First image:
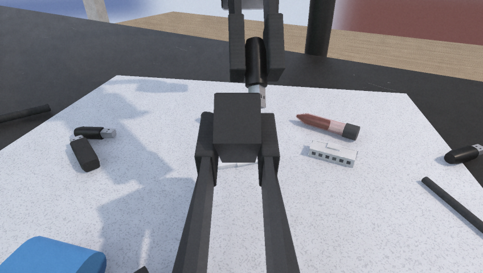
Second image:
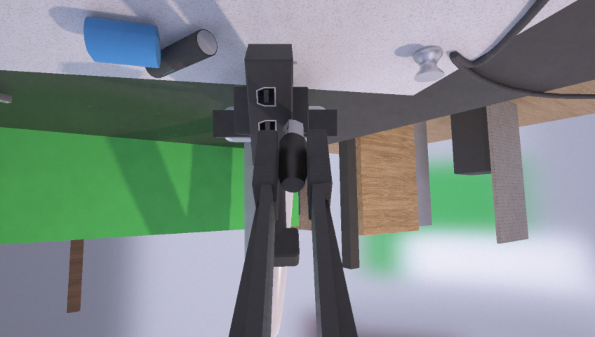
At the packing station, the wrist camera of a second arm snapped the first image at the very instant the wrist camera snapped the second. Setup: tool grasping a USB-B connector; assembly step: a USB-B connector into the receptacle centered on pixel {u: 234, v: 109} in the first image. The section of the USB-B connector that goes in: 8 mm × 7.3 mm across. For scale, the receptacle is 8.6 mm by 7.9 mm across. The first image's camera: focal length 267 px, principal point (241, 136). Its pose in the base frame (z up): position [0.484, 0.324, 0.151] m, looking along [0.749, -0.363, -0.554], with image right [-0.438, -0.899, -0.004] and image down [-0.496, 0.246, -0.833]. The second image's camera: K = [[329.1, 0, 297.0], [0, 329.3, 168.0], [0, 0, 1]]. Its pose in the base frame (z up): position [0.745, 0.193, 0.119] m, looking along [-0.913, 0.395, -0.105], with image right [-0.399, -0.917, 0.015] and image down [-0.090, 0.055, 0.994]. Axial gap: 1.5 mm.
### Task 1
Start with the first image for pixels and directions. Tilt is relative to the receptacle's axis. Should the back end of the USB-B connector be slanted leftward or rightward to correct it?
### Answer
It should be slanted rightward.
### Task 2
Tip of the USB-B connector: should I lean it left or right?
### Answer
Left.
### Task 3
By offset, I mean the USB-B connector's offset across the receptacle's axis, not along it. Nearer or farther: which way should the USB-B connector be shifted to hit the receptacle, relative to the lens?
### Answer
Nearer
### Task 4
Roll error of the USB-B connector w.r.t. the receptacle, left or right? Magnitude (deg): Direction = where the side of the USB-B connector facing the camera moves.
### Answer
30° left
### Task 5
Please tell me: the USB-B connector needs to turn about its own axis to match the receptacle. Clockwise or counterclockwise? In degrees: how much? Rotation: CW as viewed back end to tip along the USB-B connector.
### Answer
30° counterclockwise
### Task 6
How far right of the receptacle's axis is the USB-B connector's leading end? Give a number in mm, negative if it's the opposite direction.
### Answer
+12.4
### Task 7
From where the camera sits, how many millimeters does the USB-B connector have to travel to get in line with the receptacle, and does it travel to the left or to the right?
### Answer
12.4 mm, to the left
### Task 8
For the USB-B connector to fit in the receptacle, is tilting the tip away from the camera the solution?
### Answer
No
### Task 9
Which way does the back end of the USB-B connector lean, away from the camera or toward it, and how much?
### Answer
Toward the camera, 9 degrees.
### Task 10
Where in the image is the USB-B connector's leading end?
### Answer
(257, 107)
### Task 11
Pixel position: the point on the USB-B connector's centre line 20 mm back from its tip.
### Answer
(255, 72)
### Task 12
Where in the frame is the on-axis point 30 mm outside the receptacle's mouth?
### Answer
(234, 59)
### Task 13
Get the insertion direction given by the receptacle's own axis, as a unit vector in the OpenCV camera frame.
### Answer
[0.00, 0.97, -0.24]
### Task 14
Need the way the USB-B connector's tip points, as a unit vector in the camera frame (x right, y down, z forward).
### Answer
[0.03, 1.00, -0.08]
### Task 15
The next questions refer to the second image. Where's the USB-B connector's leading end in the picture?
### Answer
(292, 126)
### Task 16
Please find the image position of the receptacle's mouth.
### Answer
(267, 128)
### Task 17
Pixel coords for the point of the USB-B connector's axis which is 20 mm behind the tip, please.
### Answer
(292, 153)
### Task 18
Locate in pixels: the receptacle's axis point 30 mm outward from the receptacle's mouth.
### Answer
(265, 163)
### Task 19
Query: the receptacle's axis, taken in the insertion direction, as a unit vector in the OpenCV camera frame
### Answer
[-0.04, -0.59, 0.80]
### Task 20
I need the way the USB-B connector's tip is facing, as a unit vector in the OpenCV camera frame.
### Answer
[-0.01, -0.72, 0.70]
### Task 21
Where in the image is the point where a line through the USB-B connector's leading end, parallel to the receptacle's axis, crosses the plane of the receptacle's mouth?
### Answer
(292, 124)
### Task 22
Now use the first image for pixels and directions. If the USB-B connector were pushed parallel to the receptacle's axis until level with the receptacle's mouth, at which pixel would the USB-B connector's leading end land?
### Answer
(257, 110)
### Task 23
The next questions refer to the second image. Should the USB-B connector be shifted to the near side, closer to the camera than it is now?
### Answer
No
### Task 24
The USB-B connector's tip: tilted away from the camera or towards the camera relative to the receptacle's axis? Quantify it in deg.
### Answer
9° towards
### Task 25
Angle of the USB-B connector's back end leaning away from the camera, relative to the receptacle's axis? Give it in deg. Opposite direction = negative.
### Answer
+9
